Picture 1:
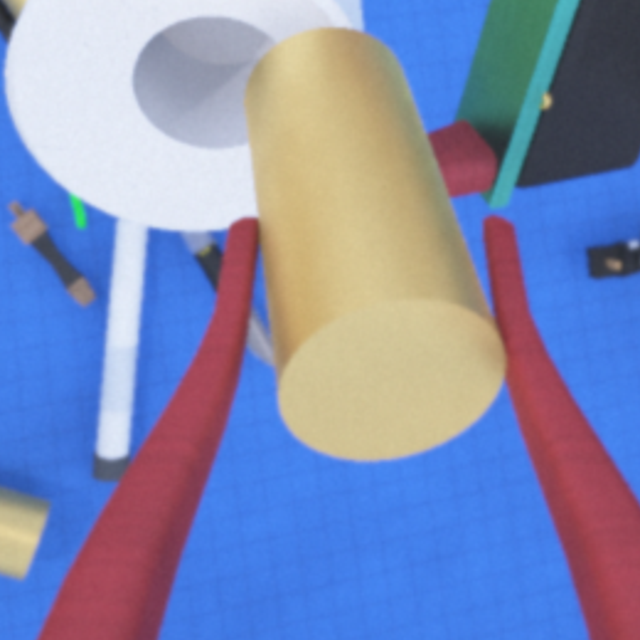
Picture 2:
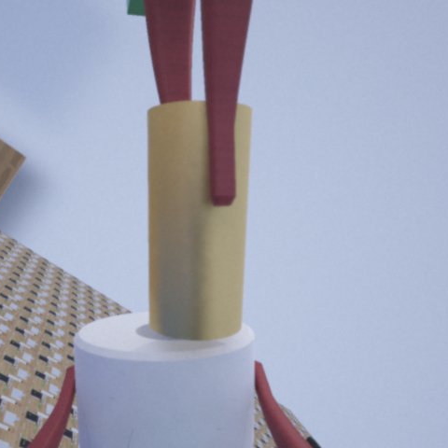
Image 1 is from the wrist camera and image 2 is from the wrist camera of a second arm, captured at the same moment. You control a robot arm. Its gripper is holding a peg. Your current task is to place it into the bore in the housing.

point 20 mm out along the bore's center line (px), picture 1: [205, 155]
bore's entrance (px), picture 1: [213, 85]
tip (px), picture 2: [194, 323]
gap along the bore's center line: 6.7 mm
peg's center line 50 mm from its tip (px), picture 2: [198, 156]
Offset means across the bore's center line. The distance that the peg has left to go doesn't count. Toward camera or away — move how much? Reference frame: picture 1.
3.1 mm away from the camera.
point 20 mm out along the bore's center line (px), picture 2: [174, 275]
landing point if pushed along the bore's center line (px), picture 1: [325, 74]
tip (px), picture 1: [325, 96]
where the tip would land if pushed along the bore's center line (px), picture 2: [195, 344]
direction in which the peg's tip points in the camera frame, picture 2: [0.00, 0.97, 0.23]
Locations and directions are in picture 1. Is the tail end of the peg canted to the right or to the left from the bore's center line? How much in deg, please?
right, 6°
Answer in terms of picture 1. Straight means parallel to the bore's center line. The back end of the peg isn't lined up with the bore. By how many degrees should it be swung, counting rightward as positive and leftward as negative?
-6°
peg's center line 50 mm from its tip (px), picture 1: [376, 312]
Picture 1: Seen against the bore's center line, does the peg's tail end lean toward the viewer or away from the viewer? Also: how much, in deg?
toward, 1°
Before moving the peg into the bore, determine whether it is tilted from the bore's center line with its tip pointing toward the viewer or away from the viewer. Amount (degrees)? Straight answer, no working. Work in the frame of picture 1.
away, 1°
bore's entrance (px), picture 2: [175, 329]
